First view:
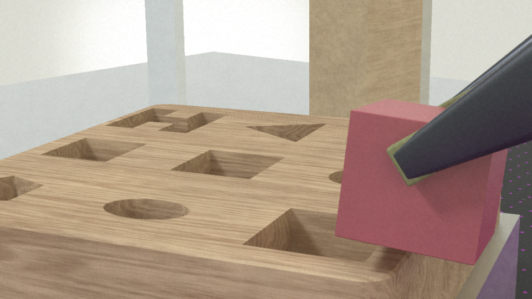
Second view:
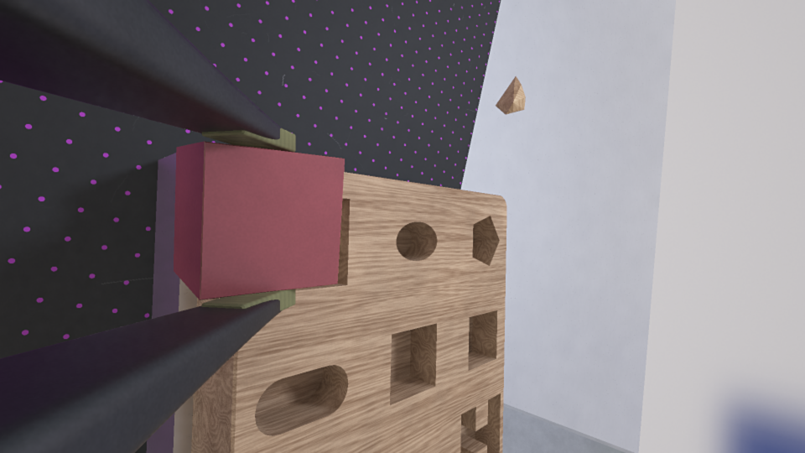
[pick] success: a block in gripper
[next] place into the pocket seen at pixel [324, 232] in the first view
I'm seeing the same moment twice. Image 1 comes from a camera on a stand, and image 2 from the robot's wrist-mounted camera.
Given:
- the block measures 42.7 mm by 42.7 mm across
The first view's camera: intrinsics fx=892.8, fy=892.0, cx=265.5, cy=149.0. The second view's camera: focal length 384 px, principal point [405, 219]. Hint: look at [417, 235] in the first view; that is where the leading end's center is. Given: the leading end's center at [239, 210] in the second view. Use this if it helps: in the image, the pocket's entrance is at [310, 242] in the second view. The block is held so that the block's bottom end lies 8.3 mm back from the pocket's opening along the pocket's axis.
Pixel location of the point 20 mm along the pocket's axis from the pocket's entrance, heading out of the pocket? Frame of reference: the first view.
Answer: [324, 178]

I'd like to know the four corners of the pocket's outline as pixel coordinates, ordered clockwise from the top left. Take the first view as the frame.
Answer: [241, 244], [290, 208], [401, 221], [364, 262]

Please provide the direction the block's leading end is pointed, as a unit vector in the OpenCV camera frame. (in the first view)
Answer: [-0.11, 0.98, 0.19]

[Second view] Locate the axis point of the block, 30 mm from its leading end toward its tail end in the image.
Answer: [268, 219]

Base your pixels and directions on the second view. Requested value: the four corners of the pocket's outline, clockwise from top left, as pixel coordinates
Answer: [267, 191], [349, 198], [347, 285], [264, 294]

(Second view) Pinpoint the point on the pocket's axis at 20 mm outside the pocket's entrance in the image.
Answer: [336, 244]

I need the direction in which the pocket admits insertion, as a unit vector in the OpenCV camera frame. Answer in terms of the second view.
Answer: [-0.71, 0.00, 0.70]

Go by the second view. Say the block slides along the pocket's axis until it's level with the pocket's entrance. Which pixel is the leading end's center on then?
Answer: [230, 211]

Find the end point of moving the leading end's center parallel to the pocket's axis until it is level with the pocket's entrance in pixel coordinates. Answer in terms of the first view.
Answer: [417, 259]

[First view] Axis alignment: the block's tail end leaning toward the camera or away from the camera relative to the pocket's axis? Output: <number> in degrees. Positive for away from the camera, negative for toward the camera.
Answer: 4

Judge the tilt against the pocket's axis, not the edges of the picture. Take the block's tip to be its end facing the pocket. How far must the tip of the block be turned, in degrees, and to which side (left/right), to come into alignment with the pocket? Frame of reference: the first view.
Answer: 7 degrees, right

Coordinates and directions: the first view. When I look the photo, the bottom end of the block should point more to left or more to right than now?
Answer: right

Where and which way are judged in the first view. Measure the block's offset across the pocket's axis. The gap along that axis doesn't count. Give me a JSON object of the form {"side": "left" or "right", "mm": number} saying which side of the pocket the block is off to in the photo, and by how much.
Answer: {"side": "right", "mm": 31.2}

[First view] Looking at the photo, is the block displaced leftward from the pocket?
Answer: No

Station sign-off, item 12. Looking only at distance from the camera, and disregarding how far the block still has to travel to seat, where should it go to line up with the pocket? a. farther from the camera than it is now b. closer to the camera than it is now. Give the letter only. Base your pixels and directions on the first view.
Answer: a

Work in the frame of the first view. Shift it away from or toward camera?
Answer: Away

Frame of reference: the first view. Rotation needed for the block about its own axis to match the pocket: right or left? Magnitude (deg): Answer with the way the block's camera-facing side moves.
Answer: left, 2°

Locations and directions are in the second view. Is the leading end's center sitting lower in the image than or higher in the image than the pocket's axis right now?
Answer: higher

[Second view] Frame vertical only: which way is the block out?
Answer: Toward the top

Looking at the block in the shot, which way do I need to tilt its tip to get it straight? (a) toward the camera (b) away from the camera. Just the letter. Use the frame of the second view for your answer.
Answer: a

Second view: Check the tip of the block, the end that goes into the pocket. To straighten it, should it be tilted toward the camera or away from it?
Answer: Toward the camera
